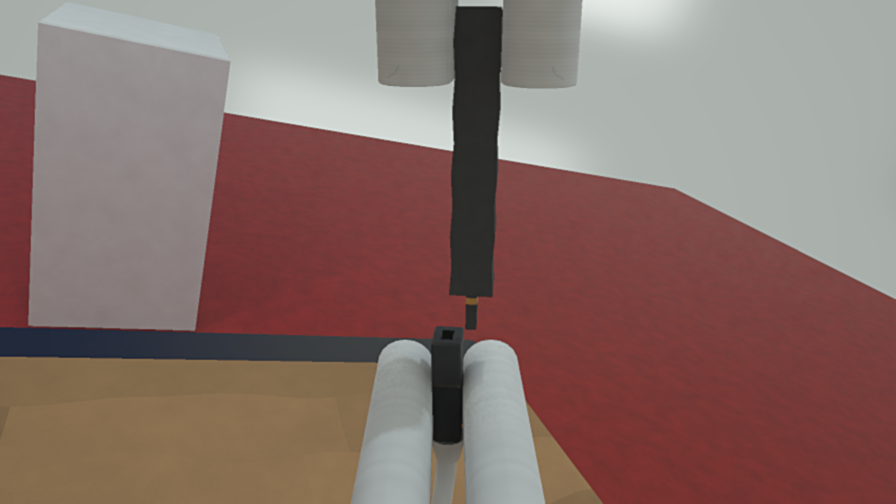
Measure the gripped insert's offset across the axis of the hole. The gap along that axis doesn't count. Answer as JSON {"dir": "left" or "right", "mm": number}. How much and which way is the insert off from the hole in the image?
{"dir": "right", "mm": 4.6}
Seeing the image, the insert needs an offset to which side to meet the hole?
The left
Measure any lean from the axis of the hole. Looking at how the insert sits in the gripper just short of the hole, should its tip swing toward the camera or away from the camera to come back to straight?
Its tip should swing 4.6° away from the camera.
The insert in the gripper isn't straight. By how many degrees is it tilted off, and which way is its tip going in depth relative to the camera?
4.6°, tip toward the camera
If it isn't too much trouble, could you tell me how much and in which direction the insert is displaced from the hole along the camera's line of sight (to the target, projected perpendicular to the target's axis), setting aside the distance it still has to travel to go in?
4.8 mm toward the camera
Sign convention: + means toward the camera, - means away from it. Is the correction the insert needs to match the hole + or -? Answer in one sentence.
The correction is -.
